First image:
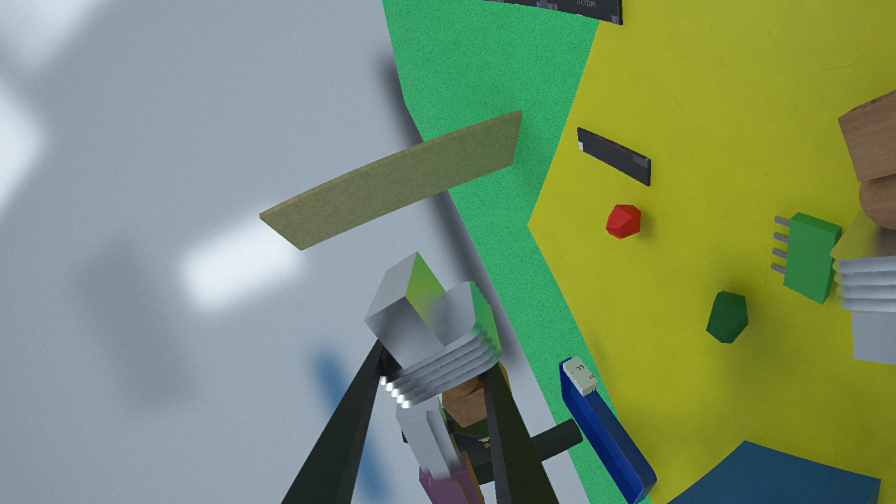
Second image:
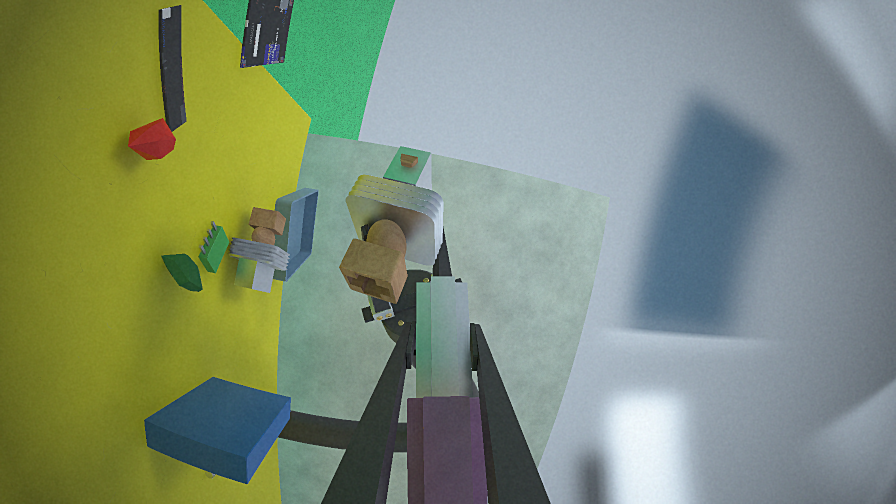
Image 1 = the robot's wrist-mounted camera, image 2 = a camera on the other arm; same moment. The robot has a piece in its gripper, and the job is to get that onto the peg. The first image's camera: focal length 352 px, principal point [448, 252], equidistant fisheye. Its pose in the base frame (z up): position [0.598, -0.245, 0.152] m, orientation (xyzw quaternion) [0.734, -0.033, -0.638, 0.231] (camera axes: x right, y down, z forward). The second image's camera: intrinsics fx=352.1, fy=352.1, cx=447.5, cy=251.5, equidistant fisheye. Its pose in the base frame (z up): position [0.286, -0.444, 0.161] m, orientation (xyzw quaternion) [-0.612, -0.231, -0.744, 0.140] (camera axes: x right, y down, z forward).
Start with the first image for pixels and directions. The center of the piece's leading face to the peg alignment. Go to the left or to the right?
left
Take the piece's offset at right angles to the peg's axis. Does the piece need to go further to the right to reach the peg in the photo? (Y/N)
N
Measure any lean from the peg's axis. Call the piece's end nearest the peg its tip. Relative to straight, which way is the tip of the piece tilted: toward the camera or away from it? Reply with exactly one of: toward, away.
toward
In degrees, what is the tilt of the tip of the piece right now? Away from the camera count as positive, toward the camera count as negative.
-4°
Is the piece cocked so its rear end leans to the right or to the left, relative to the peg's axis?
left
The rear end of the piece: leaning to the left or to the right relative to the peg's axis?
left
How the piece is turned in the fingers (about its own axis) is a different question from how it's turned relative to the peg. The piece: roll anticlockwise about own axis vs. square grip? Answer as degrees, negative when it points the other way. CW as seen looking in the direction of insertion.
0
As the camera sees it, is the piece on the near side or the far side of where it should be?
the near side
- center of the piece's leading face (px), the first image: [485, 398]
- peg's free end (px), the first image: [417, 406]
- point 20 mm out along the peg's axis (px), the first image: [405, 379]
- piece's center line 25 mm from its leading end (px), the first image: [459, 366]
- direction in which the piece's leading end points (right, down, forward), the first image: [0.54, 0.80, 0.25]
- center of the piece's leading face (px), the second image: [368, 286]
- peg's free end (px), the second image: [441, 287]
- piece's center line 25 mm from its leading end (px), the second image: [385, 247]
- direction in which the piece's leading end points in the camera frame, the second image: [-0.29, 0.83, -0.48]
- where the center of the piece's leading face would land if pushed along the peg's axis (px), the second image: [368, 294]
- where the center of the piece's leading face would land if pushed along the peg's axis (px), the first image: [486, 404]
